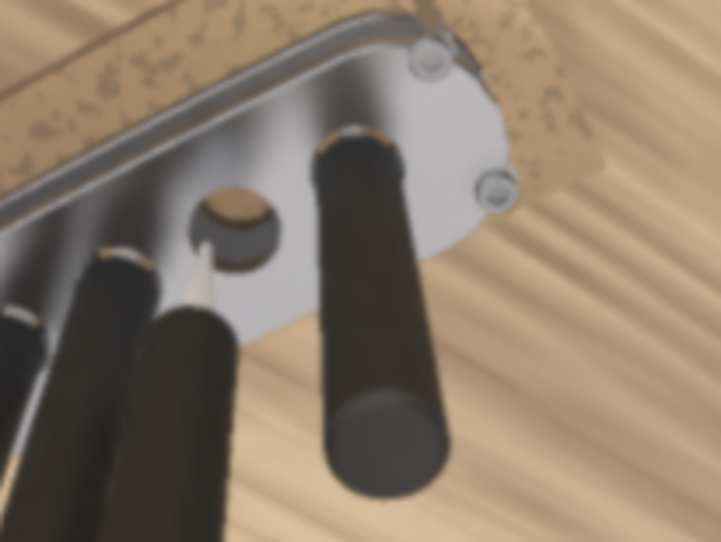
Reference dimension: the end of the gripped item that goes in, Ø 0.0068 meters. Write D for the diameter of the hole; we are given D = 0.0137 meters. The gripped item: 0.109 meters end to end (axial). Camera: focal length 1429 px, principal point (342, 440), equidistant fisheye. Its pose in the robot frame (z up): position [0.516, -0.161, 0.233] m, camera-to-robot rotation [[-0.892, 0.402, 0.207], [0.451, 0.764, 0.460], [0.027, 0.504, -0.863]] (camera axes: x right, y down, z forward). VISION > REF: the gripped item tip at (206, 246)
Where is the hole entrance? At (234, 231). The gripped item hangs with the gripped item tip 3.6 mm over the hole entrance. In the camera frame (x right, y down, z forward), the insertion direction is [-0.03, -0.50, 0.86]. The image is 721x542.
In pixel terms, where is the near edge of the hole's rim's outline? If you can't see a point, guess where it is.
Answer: (241, 187)
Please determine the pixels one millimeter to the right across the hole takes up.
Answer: 6.9
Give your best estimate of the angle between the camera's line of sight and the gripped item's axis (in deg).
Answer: 23
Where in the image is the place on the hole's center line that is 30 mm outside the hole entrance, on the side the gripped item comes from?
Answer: (225, 321)
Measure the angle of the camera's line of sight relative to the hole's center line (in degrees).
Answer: 22
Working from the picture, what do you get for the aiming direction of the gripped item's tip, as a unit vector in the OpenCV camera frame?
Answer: [-0.03, -0.50, 0.86]
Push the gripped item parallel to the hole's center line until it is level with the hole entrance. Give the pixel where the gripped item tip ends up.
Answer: (207, 237)
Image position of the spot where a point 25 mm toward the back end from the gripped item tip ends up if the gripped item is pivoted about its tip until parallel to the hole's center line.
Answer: (194, 322)
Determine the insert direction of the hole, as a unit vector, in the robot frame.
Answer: [0.00, 0.00, -1.00]
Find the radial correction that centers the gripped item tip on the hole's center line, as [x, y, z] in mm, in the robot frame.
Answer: [-3.9, 1.1, 0.0]
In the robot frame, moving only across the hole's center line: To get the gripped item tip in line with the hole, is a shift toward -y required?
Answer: No
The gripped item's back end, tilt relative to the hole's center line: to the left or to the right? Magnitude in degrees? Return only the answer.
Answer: 0 degrees
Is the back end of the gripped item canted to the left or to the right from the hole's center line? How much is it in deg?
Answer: 0 degrees
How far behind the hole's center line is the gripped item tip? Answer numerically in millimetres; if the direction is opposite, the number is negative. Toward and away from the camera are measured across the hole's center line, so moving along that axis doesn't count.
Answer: 1.4
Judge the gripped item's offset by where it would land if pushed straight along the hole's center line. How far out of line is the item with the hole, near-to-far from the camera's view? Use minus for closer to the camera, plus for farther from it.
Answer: +1.4 mm
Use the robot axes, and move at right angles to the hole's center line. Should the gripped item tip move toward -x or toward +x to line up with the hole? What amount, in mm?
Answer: 3.9 mm -x
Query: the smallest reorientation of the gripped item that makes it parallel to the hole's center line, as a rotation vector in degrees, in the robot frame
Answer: [0, 0, 0]
